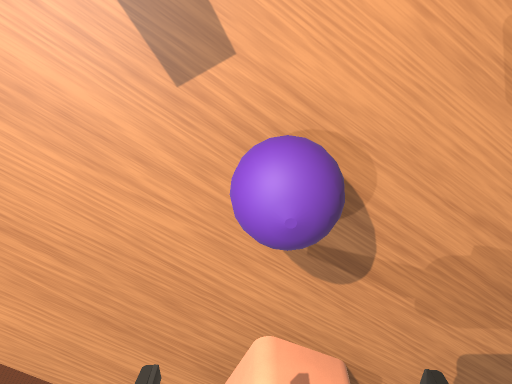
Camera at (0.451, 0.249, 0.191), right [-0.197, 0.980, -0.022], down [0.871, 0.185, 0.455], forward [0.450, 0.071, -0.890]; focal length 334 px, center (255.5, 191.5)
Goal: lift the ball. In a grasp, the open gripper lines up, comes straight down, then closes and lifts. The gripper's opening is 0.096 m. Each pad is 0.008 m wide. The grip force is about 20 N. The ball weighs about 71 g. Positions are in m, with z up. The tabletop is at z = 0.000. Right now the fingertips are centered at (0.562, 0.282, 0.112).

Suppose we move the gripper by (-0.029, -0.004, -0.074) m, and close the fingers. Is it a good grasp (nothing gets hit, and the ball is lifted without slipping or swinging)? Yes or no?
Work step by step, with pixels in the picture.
Open fingertips: (195, 205) and (377, 206)
Their height above the table: 0.038 m
Way in: clear.
The fingers overlap it by 0.023 m from their tips.
Width at the pads: 0.058 m
Once gripped, the pads press on it about 15° from head-on.
Weight: about 71 g
Center of mass: (286, 192), 0.004 m horizontally from the middle of where it's gripped
The pads can hold that.
Answer: Yes
